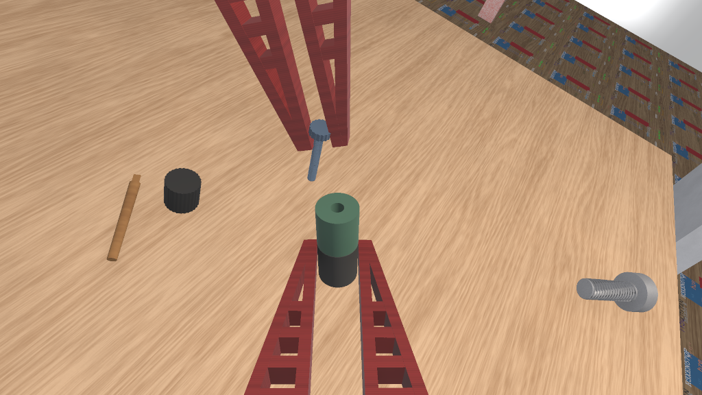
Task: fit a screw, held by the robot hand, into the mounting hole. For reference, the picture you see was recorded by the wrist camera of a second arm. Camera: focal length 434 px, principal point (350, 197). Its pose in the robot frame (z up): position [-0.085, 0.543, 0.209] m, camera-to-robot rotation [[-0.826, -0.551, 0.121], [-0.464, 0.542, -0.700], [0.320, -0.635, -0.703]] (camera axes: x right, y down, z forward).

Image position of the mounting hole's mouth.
(337, 207)
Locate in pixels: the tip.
(311, 178)
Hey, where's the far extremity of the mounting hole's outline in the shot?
(337, 202)
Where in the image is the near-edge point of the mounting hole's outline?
(337, 212)
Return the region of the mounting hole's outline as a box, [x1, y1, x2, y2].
[330, 202, 344, 212]
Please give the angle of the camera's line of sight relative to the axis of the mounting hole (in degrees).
46°
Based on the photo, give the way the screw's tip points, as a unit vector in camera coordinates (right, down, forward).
[-0.19, 0.60, 0.77]
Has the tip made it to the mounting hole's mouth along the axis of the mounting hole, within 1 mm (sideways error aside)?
Yes
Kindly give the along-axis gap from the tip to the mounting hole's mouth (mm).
0.6 mm
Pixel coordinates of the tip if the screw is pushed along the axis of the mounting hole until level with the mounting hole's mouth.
(311, 179)
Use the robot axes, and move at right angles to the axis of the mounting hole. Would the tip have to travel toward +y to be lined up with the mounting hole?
Yes
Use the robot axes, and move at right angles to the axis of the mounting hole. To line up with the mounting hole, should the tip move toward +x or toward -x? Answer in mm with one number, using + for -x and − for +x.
14.2
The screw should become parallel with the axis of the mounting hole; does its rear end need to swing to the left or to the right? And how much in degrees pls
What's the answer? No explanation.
Left, 10°
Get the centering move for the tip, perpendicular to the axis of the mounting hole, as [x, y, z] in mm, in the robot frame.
[-14.2, 7.8, 4.0]
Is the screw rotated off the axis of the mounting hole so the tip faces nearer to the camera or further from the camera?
Further
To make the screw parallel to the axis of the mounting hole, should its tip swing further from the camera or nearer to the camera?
Nearer
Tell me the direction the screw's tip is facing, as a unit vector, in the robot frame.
[-0.08, -0.12, -0.99]
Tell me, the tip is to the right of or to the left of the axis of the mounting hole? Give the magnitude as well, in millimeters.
Left, 8.4 mm
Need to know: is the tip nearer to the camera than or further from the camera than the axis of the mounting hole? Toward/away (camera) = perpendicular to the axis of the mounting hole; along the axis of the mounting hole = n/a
Further
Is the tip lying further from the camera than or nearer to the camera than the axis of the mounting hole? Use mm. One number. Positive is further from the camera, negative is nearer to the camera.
14.5
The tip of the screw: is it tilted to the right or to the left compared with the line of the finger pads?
Left
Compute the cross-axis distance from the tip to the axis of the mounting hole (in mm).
16.7 mm
